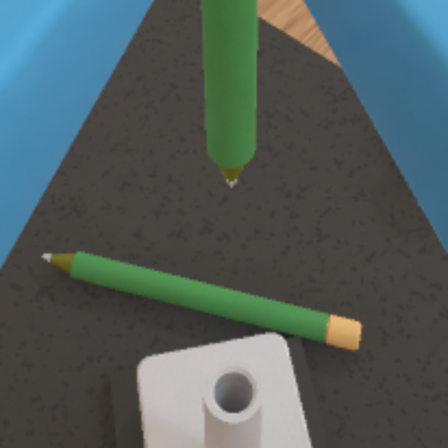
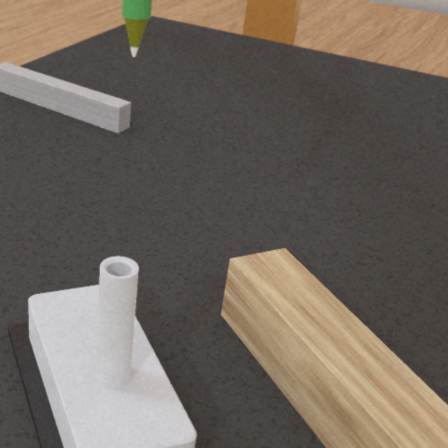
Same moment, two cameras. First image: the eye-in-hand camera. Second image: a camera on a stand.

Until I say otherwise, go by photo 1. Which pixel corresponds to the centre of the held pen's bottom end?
(231, 184)
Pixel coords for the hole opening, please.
(233, 390)
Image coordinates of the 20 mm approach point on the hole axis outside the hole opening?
(233, 350)
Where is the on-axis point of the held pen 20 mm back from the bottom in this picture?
(230, 122)
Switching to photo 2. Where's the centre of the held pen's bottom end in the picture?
(133, 56)
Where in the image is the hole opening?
(119, 267)
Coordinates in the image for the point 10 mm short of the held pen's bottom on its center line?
(135, 24)
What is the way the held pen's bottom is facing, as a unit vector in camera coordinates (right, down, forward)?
[-0.02, 0.87, 0.50]
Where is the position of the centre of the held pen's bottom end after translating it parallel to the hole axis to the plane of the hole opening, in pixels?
(121, 268)
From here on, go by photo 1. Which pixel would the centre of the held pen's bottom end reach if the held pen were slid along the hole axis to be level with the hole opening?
(230, 386)
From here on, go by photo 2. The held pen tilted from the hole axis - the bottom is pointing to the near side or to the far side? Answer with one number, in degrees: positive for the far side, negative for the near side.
-2
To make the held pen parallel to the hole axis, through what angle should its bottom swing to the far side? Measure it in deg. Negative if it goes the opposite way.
2
